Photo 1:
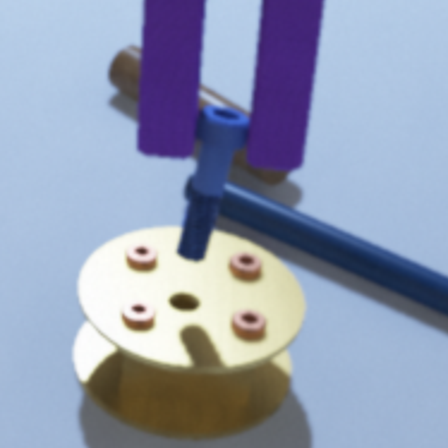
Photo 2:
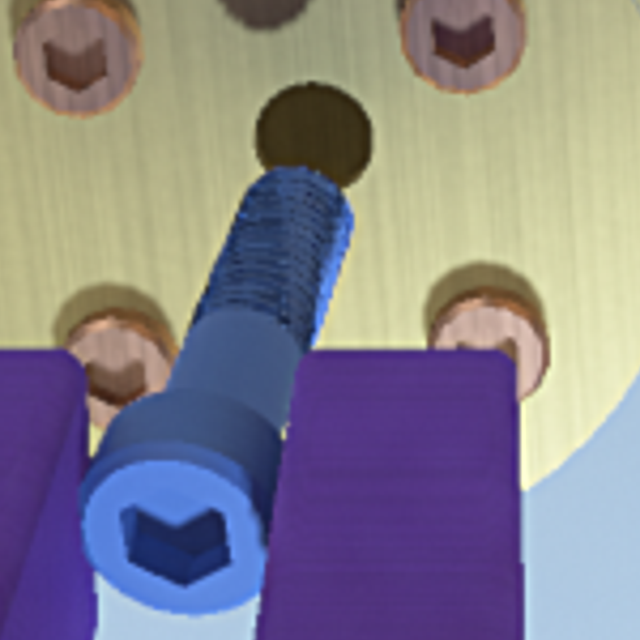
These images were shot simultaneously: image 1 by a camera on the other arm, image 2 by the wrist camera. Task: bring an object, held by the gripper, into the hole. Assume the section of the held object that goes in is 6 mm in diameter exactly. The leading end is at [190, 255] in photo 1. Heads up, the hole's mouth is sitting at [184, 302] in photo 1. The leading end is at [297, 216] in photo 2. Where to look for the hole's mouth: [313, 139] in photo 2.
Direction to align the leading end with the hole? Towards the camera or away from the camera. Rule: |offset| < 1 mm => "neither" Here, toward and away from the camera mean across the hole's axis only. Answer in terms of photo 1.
neither
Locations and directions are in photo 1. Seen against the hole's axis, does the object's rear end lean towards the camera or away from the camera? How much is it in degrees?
away, 10°
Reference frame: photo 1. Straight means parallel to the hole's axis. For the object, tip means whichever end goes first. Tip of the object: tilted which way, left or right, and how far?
6° to the left
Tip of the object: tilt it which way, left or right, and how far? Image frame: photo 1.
6° to the right
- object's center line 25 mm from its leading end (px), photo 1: [222, 129]
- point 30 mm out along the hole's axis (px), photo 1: [201, 164]
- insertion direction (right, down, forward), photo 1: [-0.03, 0.78, 0.63]
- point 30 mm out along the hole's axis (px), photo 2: [261, 357]
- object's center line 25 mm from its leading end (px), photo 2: [189, 500]
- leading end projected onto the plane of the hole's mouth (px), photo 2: [313, 149]
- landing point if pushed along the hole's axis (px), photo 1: [184, 300]
